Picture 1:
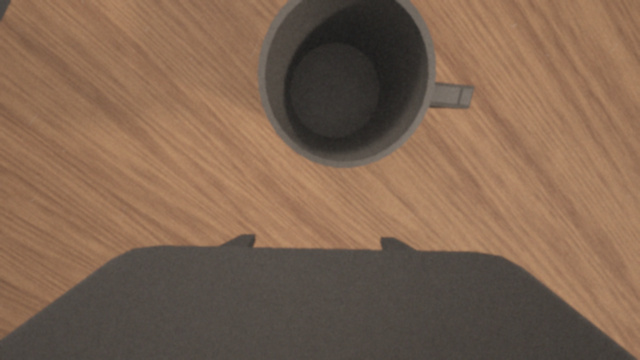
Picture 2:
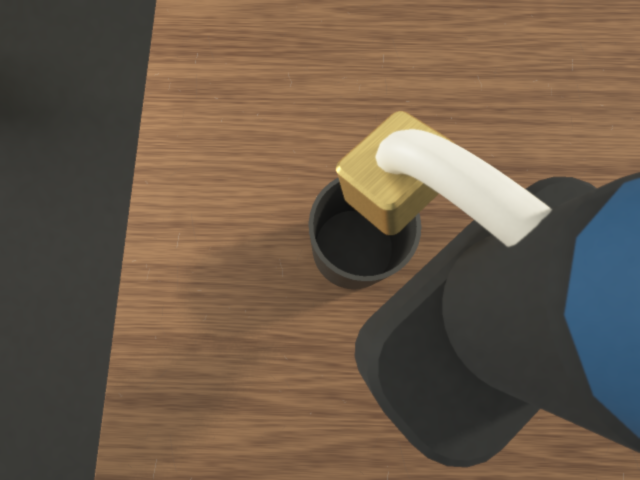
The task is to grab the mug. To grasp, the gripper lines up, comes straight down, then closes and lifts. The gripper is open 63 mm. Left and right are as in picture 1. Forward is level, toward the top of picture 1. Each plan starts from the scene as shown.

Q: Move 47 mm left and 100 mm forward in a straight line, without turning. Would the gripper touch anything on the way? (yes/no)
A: no

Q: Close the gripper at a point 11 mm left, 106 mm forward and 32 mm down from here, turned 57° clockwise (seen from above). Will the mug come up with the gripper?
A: Yes.

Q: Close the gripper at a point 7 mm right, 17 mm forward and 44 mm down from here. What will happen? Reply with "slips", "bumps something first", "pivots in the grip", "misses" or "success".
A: misses

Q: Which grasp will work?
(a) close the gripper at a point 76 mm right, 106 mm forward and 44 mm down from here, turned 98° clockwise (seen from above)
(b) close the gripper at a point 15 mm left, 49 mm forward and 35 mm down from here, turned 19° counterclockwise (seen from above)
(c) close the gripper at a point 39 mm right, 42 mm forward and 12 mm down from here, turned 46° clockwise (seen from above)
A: (b)

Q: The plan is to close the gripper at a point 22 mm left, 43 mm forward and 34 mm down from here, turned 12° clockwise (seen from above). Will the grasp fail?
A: Yes

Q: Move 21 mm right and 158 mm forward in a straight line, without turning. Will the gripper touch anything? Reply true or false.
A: false
